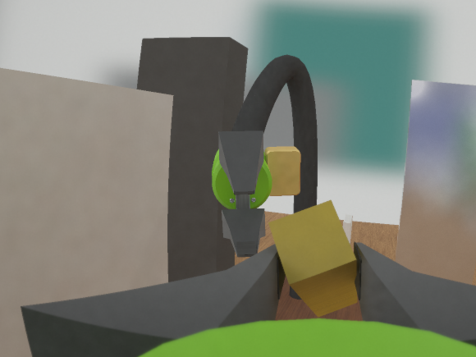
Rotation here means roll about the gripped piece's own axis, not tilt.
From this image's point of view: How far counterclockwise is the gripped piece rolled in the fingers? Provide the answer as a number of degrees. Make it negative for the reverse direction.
+20

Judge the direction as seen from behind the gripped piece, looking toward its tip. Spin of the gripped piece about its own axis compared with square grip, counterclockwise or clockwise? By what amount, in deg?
counterclockwise, 20 degrees

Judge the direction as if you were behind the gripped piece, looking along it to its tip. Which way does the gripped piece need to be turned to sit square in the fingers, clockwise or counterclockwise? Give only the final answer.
clockwise

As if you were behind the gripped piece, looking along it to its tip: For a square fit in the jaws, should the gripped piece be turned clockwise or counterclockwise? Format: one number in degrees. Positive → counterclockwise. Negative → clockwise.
-20
